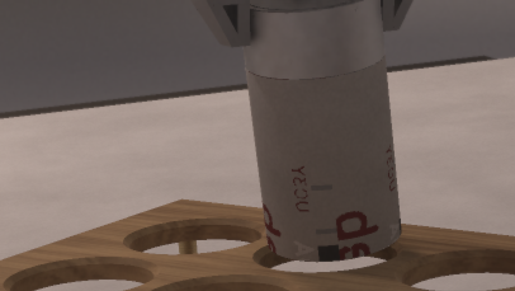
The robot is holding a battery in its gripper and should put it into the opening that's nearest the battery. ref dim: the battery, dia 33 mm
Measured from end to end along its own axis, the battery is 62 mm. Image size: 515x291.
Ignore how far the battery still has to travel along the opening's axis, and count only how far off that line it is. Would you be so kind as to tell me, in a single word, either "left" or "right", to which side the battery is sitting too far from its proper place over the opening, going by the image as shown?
right
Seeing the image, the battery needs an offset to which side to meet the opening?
The left
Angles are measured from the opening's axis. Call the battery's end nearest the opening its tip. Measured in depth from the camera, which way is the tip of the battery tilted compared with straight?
Away from the camera
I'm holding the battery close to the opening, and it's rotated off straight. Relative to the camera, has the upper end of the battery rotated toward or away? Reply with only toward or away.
toward
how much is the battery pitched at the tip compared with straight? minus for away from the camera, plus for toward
-6.7°
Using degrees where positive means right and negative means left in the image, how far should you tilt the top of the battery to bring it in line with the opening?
2.1°
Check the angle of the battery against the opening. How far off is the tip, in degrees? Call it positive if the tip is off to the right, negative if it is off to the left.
+2.1°
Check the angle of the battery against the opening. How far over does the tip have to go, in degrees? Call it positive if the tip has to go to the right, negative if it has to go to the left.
-2.1°
